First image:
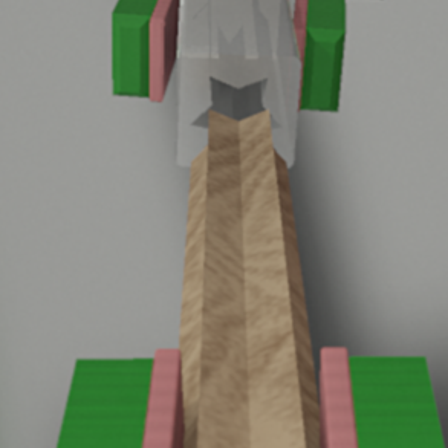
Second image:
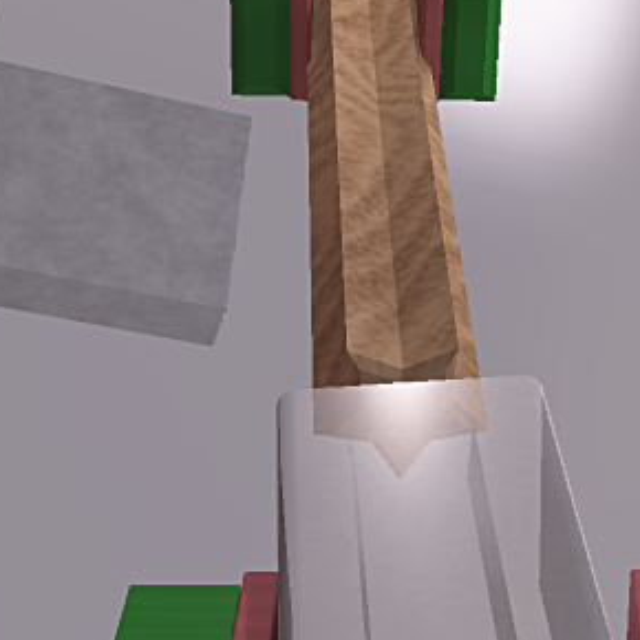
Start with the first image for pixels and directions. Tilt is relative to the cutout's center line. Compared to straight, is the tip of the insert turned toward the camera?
No

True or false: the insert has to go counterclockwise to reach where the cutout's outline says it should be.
False.

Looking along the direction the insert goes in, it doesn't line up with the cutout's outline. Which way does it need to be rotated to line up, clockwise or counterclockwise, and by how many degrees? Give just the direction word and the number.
clockwise 2
